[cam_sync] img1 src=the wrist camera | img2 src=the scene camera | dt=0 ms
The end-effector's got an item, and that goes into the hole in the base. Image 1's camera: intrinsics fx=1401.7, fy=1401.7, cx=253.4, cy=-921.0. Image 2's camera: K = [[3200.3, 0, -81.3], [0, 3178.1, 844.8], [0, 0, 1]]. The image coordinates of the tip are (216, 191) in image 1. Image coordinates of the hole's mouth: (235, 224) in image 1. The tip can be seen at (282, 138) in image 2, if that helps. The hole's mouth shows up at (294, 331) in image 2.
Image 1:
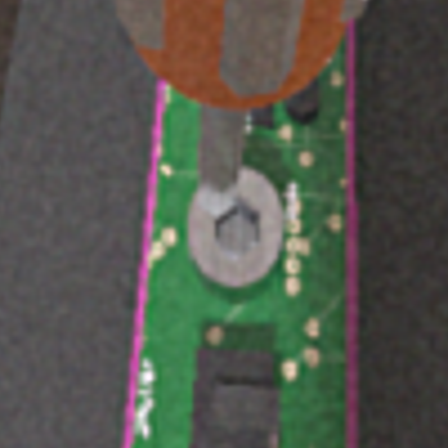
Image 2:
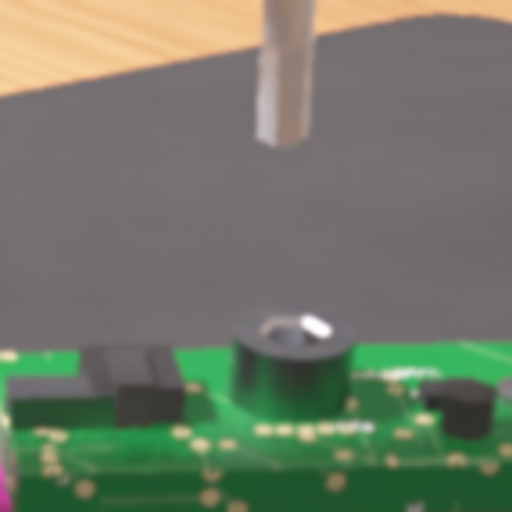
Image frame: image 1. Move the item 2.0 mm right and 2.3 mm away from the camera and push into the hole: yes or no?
No. Swing the item's tail end 3° left and 4° away from the camera, pivoting on its tip. Turn it 4° clockwise, as seen from its tail end. Then make that move, and guide it straight in.
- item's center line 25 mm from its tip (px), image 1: (223, 119)
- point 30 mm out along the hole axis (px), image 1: (230, 129)
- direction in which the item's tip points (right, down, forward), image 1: [-0.04, 0.79, 0.61]
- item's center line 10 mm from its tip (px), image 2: (287, 38)
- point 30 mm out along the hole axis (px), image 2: (324, 32)
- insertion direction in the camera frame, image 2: [-0.02, 0.82, 0.57]
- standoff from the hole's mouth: 19.1 mm
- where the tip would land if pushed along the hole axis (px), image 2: (265, 324)
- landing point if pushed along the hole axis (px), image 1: (220, 249)

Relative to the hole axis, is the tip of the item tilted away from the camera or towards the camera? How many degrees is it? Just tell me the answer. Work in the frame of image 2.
4° away

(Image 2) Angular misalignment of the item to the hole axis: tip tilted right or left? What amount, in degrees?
2° right

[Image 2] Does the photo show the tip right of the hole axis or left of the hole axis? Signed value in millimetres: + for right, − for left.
-2.9

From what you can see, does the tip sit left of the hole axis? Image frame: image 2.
yes
